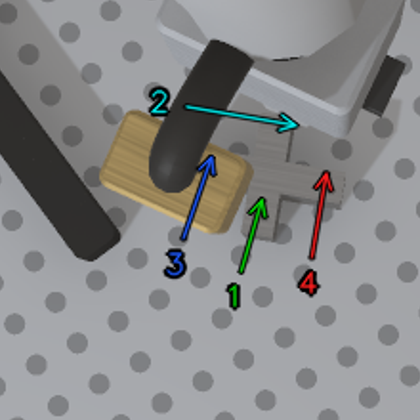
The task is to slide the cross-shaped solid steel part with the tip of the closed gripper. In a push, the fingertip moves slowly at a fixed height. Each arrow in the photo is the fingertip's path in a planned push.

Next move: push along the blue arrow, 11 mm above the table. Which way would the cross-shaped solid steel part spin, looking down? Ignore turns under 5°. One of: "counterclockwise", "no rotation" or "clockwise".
clockwise
